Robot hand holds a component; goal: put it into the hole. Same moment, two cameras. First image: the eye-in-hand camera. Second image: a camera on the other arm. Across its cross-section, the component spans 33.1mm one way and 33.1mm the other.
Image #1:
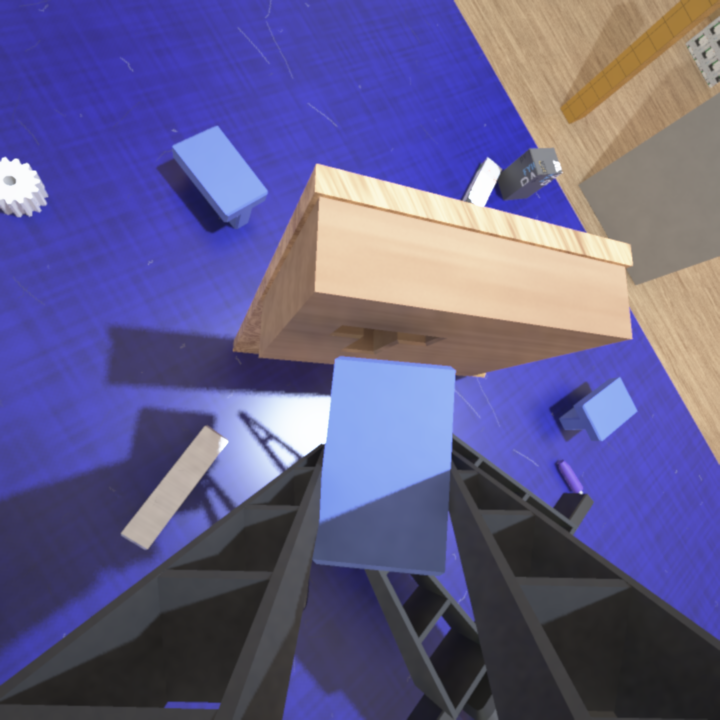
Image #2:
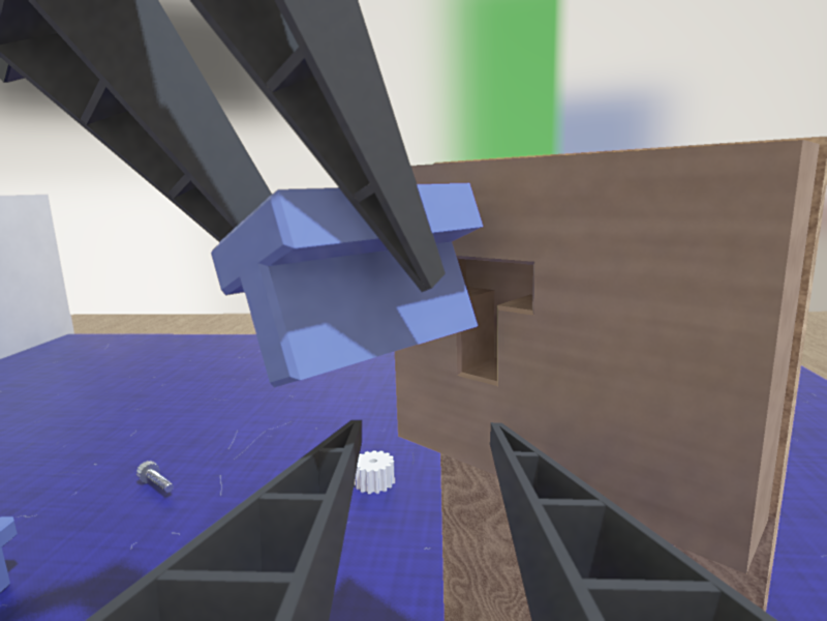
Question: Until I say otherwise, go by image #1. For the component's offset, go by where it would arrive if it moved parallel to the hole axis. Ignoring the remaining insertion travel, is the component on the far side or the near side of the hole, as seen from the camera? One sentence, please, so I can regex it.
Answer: It is on the near side.

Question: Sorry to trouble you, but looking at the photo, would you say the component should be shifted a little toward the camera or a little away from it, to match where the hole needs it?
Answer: away

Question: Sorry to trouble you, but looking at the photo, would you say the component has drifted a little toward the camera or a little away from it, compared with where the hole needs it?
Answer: toward

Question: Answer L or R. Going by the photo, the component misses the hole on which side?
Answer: R

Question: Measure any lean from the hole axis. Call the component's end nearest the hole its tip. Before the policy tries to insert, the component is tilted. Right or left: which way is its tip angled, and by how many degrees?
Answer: Right, 4 degrees

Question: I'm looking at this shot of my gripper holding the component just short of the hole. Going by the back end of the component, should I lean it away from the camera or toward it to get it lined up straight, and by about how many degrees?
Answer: Away from the camera, 2°

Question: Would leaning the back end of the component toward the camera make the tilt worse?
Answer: Yes
